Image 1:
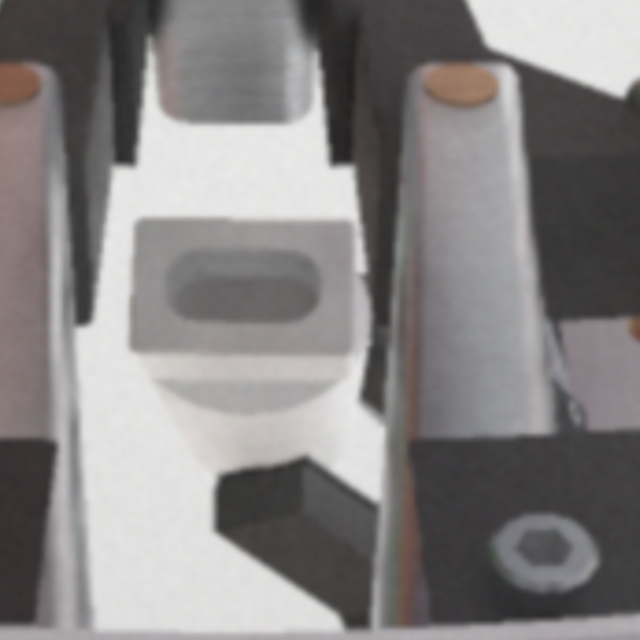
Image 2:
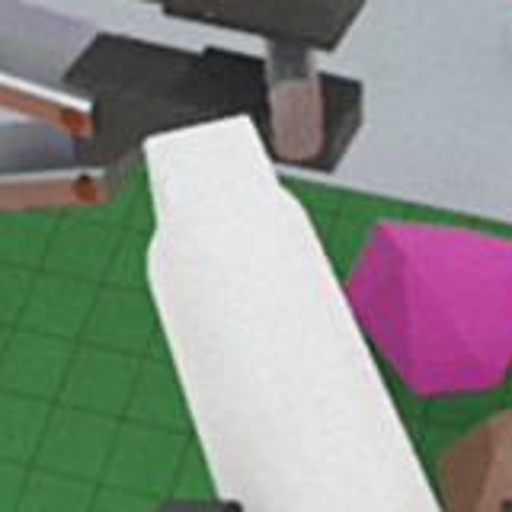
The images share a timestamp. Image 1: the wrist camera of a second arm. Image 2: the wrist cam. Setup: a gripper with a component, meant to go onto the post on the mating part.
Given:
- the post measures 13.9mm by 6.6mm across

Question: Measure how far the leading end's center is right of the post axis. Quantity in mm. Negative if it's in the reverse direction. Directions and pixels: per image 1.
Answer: 0.2

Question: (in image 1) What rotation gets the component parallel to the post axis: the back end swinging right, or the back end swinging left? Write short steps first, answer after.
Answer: Leading end at (243, 285)
50 mm back along its center line: (259, 381)
If it were straight, that would be at (247, 464)
The difference has a component of 15.0 px right
At about 8.41 px/mm, that's 15.0 / 8.41 = 1.8 mm
Its back end leans asin(1.8 / 50) = 2° that way, so its leading end points left
Answer: left

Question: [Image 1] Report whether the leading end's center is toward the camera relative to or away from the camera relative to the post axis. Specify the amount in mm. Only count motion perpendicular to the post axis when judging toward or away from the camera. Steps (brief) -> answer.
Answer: Image 1: leading end at (243, 285), post at (235, 93)
Image 2: leading end at (204, 188), post at (297, 120)
Let g be the gap along the axis, d the offset away from image 1's camera, and s the offset to the right in image 1
s ≈ 0.2 mm
In image 1 it looks 17.7 mm out along the axis: 0.54 g - 0.84 d = 17.7
In image 2 it looks 7.1 mm out along the axis: 0.64 g + 0.08 d - 0.77 s = 7.1
Solving: g = 12.9 mm, d = -12.8 mm
Answer: toward, 12.8 mm

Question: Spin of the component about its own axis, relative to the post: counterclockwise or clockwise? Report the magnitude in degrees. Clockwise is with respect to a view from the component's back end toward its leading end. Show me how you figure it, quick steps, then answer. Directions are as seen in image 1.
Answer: Across its leading end, its midline runs from (130, 283) to (356, 286)
Matched to the post, that would run from (130, 283) to (356, 286)
So it's rolled about 0°
Answer: 0 degrees

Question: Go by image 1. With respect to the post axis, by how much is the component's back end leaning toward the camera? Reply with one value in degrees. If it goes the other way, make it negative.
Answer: -12

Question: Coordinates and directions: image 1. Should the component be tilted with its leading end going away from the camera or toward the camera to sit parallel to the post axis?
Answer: away
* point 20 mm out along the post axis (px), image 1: (238, 202)
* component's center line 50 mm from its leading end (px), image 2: (322, 493)
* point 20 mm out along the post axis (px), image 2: (309, 222)
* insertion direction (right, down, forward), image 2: [-0.10, -0.80, 0.59]
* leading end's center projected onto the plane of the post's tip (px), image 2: (202, 124)
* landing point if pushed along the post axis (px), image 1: (241, 219)

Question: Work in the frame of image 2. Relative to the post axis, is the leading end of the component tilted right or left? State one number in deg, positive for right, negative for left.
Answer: -12

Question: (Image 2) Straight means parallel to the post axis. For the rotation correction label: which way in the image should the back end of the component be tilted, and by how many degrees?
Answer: Left, 12°

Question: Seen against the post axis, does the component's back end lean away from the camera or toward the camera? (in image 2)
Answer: toward

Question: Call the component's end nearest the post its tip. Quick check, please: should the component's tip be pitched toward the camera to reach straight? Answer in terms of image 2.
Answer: Yes
